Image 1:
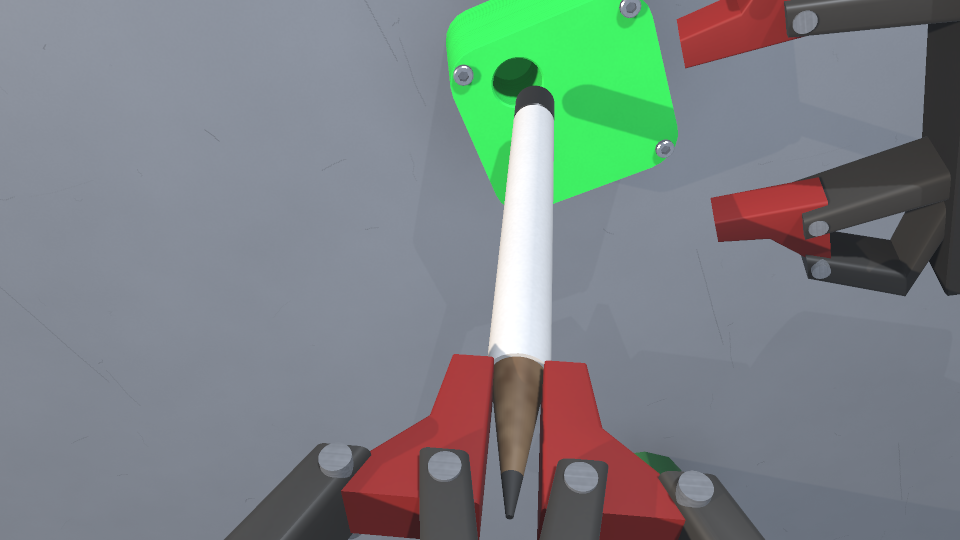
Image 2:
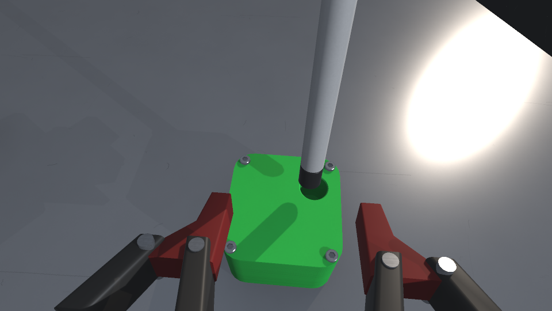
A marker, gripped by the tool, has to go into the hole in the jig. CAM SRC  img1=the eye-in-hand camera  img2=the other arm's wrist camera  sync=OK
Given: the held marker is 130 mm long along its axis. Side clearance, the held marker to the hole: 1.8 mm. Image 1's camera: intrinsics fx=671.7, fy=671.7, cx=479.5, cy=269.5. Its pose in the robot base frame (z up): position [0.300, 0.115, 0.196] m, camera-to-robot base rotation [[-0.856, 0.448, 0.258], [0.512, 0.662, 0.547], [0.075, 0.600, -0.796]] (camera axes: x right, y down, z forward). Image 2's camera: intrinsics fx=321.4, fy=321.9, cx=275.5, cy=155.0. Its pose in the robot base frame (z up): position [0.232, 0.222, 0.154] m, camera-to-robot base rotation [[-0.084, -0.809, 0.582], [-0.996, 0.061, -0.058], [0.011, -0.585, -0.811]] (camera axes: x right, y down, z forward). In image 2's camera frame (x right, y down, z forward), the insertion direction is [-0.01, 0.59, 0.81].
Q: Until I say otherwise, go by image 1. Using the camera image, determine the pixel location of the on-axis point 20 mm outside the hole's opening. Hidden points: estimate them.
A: [526, 110]

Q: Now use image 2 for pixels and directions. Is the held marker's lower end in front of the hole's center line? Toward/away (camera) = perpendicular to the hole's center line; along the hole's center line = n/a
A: Yes

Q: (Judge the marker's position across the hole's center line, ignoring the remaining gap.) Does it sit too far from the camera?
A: No.

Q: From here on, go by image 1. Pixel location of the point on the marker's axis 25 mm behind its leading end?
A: [532, 145]

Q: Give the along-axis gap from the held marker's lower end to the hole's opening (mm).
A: 9.8

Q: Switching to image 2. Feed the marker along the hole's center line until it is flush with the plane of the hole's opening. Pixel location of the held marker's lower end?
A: [307, 191]

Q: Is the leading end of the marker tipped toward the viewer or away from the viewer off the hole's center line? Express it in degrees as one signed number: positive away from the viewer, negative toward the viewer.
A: -9.9

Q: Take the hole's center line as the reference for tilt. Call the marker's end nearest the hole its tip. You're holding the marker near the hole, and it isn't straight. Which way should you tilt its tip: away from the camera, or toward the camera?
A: away

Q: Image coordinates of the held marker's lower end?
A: [309, 181]

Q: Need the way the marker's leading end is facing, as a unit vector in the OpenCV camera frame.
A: [-0.04, 0.71, 0.70]

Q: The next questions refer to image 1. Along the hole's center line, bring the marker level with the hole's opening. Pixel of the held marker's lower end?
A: [530, 89]

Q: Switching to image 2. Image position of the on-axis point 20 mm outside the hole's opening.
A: [318, 166]

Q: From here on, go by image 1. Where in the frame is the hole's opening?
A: [517, 83]

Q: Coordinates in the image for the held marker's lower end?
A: [535, 102]

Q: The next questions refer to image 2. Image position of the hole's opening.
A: [313, 187]

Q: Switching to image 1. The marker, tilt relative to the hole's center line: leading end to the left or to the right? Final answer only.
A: Right

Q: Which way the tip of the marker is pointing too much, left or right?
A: It points too much to the right.
